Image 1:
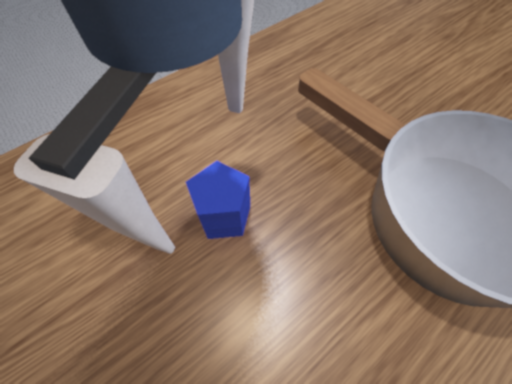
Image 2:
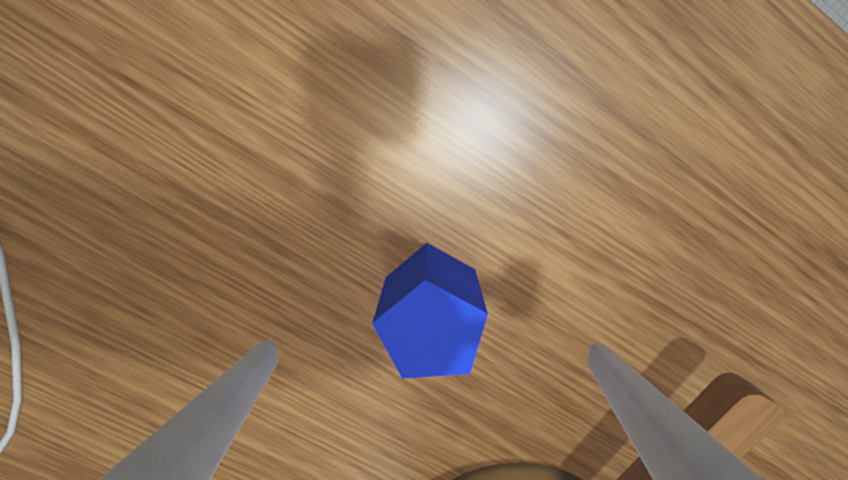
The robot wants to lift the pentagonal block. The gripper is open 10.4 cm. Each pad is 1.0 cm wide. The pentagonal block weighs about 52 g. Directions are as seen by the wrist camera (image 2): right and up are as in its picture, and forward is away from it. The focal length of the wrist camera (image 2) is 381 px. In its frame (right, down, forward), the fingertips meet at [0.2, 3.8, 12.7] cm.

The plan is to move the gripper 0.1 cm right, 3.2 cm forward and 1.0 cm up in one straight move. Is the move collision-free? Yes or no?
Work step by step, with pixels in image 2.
Path of the gripper's tip: [431, 353] to [431, 305]
Height above the table: 6.5 cm to 3.1 cm
Nothing is in the way.
Answer: Yes

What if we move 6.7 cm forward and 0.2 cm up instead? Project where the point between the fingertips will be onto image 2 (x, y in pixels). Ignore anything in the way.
[428, 311]

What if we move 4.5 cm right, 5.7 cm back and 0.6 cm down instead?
[682, 476]

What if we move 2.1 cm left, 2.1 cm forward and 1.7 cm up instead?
[375, 293]

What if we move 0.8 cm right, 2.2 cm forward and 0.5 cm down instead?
[450, 350]
